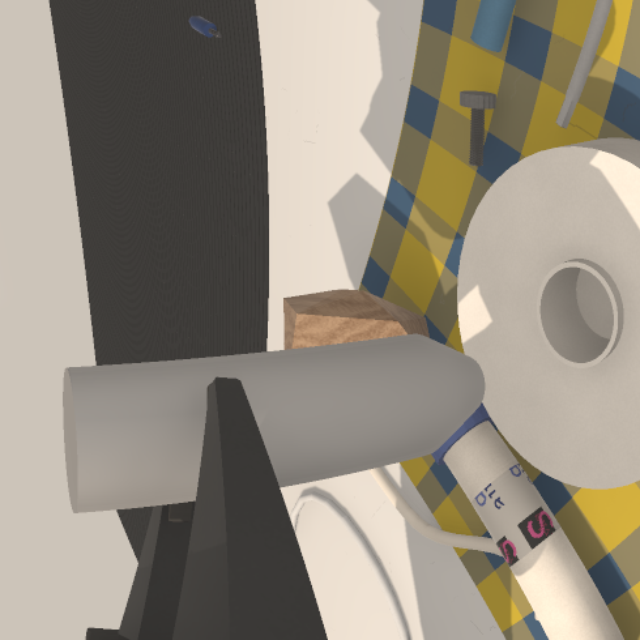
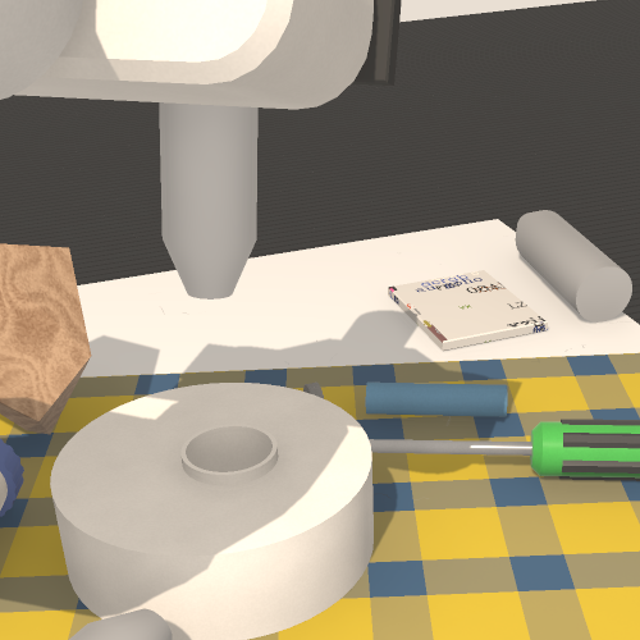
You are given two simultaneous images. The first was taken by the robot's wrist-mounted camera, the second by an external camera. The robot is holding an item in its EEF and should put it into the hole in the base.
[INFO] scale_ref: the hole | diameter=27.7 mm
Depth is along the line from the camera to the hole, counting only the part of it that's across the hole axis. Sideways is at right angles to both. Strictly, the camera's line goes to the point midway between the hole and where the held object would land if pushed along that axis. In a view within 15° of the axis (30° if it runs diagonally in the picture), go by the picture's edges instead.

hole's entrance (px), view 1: (575, 315)
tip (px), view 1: (466, 384)
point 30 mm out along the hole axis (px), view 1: (520, 346)
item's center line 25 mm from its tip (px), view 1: (384, 401)
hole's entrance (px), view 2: (229, 448)
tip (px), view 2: (210, 293)
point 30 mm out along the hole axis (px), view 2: (220, 364)
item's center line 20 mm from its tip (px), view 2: (209, 224)
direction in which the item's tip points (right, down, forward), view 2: [-0.03, 0.92, 0.39]
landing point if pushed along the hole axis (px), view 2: (226, 452)
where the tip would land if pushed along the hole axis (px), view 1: (579, 322)
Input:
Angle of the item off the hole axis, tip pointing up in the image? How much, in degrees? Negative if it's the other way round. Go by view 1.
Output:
-10
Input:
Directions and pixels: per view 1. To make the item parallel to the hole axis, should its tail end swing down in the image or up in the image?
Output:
down
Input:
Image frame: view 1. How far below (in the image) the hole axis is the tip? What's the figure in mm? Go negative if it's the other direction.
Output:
2.3
